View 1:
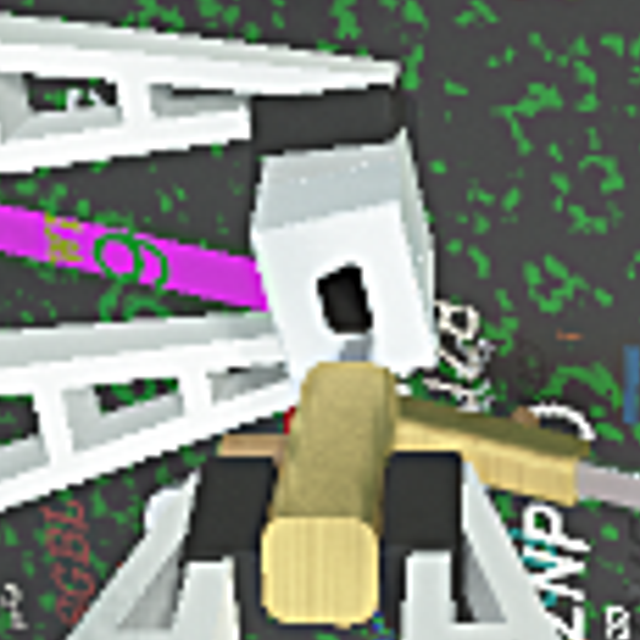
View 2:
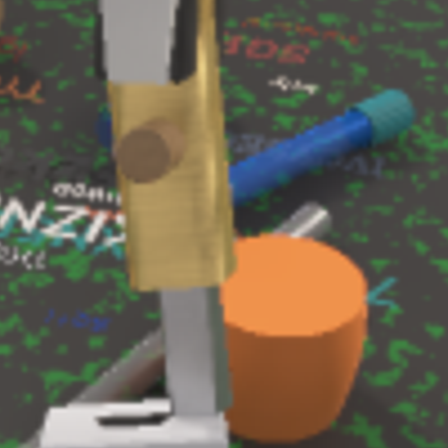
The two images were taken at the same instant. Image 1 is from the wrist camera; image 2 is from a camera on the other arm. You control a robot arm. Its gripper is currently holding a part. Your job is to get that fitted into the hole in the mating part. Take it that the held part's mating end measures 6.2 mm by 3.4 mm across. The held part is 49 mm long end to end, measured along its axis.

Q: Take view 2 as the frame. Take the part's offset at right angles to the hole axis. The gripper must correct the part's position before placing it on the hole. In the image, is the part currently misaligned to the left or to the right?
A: To the right

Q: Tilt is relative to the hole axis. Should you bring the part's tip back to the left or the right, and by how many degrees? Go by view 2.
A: The left, 3°

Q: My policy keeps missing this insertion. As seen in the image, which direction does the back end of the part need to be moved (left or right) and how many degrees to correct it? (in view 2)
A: Right, 3 degrees

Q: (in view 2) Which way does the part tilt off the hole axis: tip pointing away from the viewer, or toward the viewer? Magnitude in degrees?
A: Away, 2°

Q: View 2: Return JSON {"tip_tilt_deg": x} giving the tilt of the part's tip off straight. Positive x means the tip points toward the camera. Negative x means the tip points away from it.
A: {"tip_tilt_deg": -2}

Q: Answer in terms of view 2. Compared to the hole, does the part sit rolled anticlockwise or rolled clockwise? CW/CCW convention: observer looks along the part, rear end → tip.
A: Clockwise
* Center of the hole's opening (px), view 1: (344, 301)
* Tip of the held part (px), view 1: (359, 361)
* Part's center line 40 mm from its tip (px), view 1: (328, 526)
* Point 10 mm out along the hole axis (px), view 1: (341, 339)
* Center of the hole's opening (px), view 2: (133, 420)
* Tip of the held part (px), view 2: (198, 411)
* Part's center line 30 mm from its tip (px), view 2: (166, 102)
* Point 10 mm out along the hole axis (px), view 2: (127, 319)
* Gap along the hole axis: 0.6 mm
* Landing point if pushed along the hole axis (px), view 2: (199, 417)
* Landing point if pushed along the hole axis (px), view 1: (359, 358)

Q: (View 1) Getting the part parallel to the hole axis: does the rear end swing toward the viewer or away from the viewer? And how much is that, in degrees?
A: Away, 3°

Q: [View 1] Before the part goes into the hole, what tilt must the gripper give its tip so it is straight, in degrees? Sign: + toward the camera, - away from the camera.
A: +3°

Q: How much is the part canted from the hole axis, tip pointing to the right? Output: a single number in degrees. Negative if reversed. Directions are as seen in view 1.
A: 3

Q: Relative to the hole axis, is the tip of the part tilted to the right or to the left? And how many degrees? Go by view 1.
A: Right, 3°
